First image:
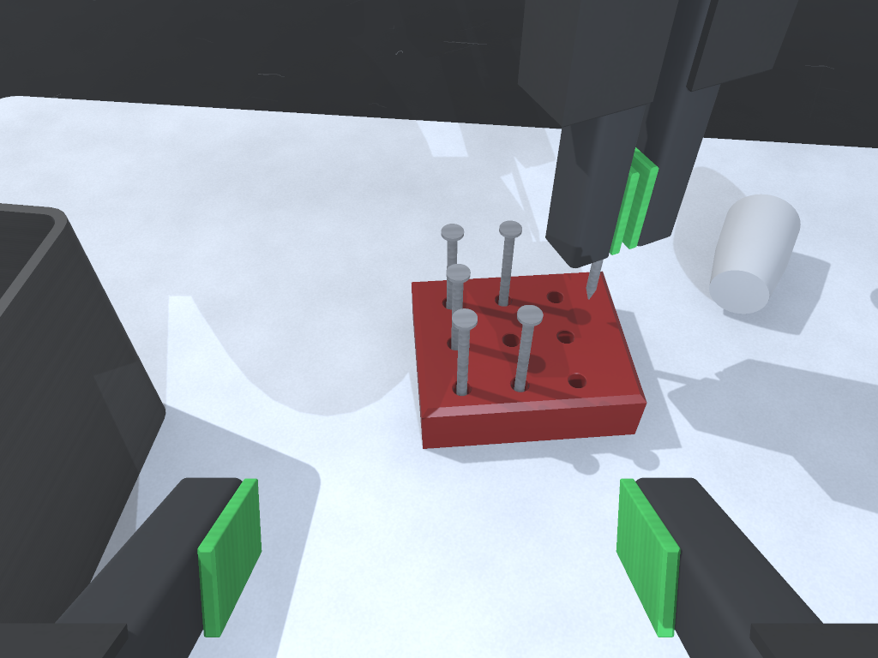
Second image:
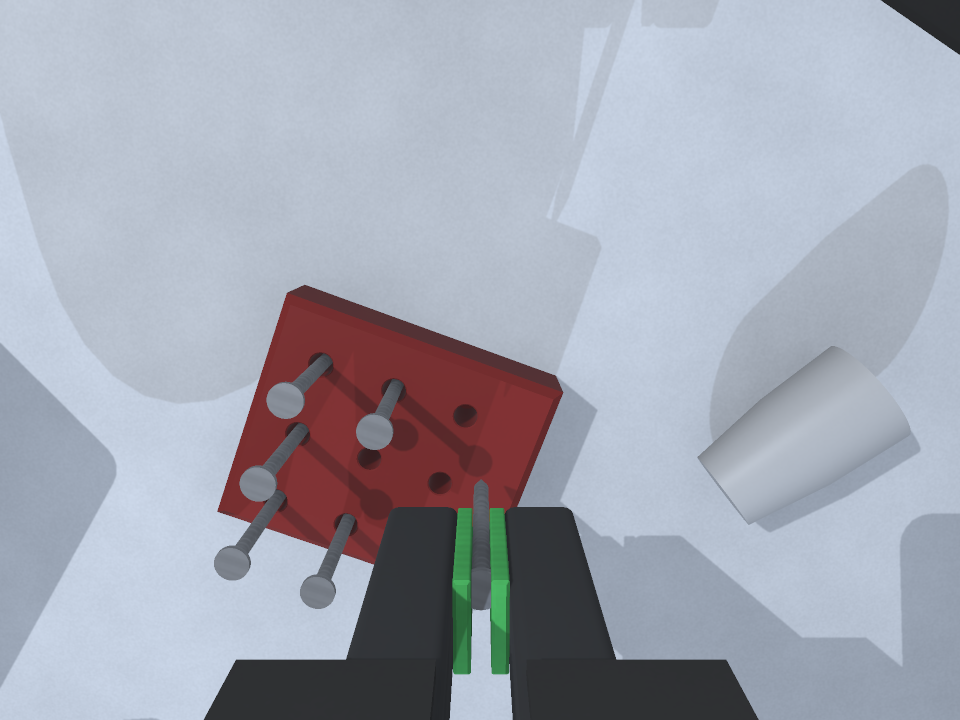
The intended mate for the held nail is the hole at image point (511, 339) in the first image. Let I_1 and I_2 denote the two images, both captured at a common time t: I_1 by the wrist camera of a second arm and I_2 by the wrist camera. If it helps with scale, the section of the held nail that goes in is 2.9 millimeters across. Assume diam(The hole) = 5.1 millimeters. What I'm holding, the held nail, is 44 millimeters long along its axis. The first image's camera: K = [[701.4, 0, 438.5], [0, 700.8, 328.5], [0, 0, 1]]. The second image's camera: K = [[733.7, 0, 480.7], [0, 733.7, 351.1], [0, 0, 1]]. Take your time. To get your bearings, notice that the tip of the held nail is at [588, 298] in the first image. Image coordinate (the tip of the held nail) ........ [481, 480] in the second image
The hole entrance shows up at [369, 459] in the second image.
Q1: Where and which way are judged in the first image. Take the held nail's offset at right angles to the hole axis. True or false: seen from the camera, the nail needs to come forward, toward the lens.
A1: True

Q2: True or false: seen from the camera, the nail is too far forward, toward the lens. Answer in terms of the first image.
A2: False
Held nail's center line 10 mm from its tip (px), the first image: [594, 274]
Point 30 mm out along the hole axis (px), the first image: [520, 265]
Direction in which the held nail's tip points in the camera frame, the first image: [0.00, 0.66, 0.75]
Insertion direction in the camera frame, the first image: [0.00, 0.66, 0.75]
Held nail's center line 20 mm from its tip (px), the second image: [481, 521]
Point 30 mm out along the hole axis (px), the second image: [344, 516]
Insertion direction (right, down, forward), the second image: [0.00, -0.20, 0.98]
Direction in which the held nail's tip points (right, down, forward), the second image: [0.00, -0.20, 0.98]
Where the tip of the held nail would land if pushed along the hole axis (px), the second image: [481, 466]
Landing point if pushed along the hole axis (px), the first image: [584, 317]
